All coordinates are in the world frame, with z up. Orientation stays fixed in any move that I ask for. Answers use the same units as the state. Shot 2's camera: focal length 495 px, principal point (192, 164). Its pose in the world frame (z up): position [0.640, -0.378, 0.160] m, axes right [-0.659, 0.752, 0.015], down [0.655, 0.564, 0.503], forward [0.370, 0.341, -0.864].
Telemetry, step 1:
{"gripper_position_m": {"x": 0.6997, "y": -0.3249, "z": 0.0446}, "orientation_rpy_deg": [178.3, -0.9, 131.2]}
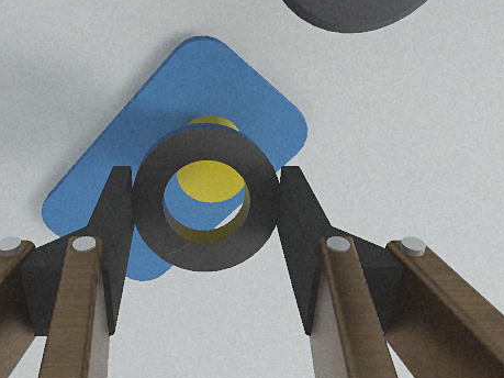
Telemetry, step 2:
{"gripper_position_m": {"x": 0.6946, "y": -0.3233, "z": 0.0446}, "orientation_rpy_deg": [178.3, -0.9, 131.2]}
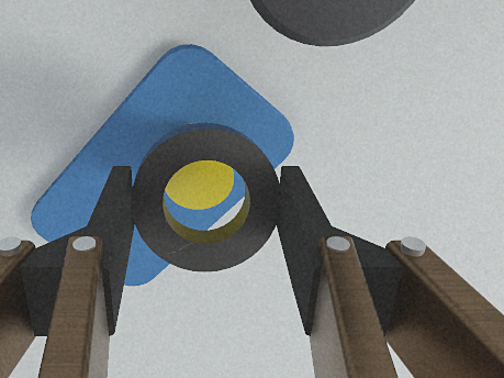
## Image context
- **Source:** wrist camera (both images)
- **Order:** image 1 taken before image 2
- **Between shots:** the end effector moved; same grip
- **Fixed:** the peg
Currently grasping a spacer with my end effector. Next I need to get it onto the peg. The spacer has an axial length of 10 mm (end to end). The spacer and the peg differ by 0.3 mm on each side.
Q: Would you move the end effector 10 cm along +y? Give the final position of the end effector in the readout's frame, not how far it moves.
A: {"x": 0.6946, "y": -0.2233, "z": 0.0446}
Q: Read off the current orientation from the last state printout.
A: [178.3, -0.9, 131.2]
